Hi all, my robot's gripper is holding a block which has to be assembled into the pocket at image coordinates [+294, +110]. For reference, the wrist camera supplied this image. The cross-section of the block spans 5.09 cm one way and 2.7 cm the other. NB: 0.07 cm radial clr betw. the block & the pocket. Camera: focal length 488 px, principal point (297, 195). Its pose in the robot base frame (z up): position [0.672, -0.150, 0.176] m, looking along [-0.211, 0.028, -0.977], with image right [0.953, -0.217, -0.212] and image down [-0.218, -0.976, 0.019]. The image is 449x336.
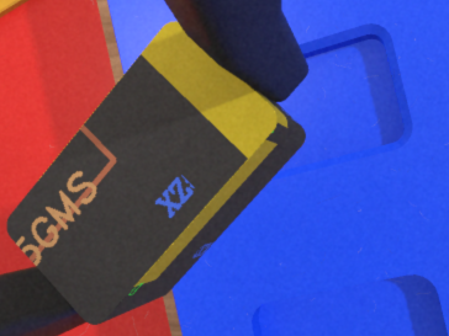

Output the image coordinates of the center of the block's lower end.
(191, 179)
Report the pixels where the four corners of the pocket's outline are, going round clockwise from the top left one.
(191, 85), (380, 27), (407, 138), (214, 187)
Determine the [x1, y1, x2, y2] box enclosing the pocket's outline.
[191, 27, 407, 187]
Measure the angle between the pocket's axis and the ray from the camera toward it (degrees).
15 deg
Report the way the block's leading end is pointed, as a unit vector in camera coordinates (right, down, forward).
[0.21, -0.01, 0.98]
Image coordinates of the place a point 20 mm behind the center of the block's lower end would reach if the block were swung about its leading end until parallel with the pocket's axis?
(144, 178)
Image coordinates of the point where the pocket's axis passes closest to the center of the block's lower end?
(270, 94)
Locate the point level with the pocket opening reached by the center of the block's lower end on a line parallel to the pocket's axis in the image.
(227, 180)
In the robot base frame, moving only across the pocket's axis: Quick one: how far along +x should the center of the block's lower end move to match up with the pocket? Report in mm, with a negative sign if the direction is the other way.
21.9
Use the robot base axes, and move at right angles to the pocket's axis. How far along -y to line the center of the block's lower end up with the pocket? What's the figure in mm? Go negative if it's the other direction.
-13.7
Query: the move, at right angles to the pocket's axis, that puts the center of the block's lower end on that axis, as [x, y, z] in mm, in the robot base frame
[21.9, 13.7, 0.0]
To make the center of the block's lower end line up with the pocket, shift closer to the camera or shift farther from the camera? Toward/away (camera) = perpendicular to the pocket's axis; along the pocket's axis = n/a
Closer
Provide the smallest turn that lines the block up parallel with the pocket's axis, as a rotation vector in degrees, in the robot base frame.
[1, 0, 0]
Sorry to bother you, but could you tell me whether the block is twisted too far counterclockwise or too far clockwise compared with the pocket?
Counterclockwise
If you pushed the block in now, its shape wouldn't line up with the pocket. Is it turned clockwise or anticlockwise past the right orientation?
It's turned anticlockwise past it.
